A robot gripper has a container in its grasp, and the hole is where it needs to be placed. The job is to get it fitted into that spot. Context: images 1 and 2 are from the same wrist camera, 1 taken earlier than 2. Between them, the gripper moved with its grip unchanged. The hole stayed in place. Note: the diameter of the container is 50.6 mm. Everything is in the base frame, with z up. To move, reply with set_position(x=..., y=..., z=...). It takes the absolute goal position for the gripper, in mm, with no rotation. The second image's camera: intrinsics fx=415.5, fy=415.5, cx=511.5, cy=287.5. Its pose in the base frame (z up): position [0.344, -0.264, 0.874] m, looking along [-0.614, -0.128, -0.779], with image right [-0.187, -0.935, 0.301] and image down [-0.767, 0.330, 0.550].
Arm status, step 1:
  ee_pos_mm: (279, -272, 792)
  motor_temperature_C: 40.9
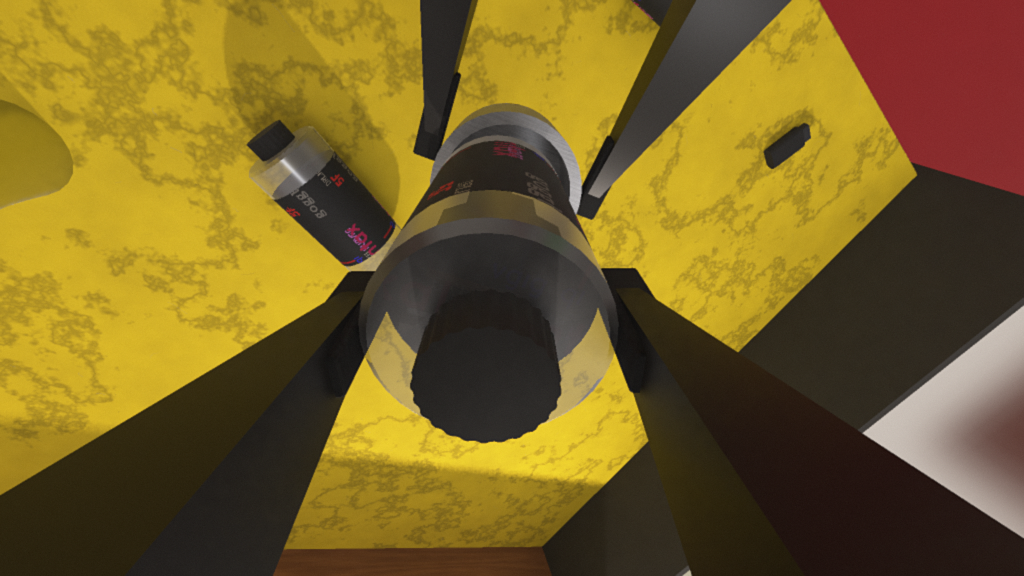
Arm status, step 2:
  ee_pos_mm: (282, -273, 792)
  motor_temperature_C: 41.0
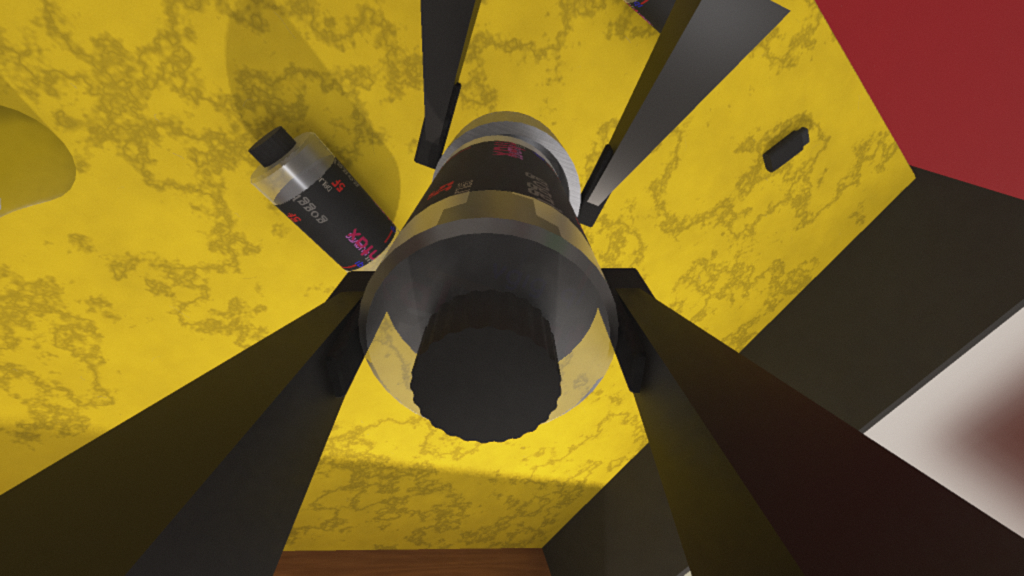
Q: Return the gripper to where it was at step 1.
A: set_position(x=279, y=-272, z=792)

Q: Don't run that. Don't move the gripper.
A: set_position(x=282, y=-273, z=792)
